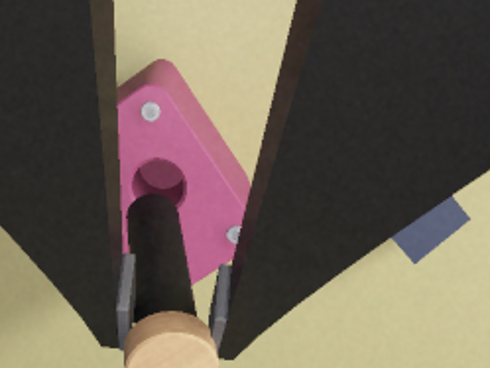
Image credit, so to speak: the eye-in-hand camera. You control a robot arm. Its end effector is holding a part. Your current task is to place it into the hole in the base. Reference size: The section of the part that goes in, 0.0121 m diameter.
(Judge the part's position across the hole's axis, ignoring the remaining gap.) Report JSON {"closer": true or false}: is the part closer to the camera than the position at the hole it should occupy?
{"closer": false}

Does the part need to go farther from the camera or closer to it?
Closer to the camera, by 4 mm.

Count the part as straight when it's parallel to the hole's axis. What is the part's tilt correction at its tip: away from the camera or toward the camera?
The tip needs 10° away from the camera.

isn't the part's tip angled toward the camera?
yes

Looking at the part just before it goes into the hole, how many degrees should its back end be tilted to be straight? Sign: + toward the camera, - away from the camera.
+10°

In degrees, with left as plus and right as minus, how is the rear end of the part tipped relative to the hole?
-10°
